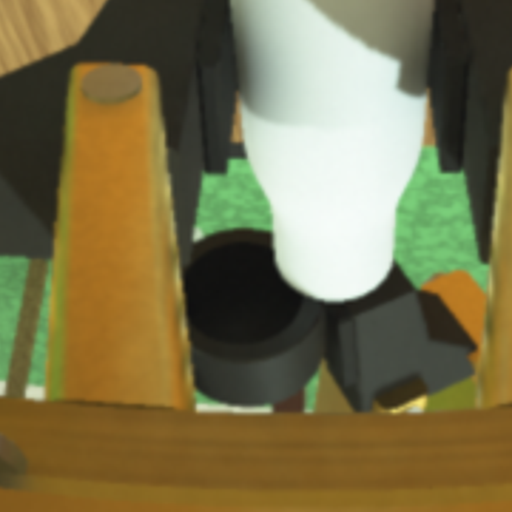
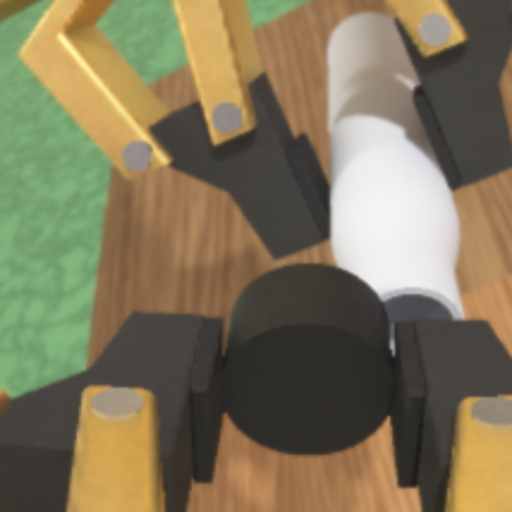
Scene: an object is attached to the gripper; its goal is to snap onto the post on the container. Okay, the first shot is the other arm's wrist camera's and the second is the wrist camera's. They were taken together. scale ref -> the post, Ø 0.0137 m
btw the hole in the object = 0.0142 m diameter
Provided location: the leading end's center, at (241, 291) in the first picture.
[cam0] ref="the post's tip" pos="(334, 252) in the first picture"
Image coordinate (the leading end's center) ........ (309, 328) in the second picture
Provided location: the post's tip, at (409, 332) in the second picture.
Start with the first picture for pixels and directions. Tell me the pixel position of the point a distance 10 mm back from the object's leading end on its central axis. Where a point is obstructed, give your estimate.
(247, 333)

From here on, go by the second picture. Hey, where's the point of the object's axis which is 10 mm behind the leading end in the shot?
(307, 381)

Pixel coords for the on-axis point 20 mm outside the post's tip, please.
(424, 447)

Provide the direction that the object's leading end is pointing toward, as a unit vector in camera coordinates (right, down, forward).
[0.02, -0.39, 0.92]

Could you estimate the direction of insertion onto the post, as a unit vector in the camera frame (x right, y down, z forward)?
[0.02, -0.39, 0.92]

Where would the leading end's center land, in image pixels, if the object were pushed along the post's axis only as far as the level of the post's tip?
(309, 328)

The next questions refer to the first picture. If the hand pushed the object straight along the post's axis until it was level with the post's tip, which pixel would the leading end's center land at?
(241, 291)

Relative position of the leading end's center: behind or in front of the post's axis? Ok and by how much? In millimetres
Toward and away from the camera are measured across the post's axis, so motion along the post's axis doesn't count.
4.7 mm in front

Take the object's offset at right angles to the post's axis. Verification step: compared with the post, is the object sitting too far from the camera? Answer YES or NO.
NO

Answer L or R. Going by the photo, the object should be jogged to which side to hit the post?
R

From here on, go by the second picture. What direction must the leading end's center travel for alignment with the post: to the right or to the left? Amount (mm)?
11.8 mm right

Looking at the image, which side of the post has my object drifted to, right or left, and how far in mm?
Left, 11.8 mm
